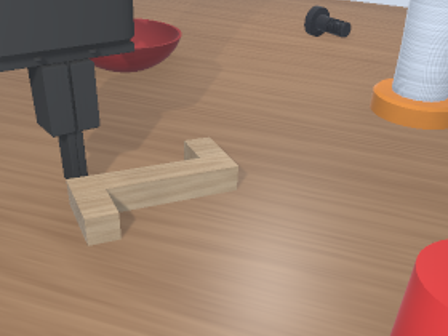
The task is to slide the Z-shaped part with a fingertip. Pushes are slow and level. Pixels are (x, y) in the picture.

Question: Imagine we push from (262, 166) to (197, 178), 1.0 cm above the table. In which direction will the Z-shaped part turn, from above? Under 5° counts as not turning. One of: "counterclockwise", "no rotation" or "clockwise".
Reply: no rotation
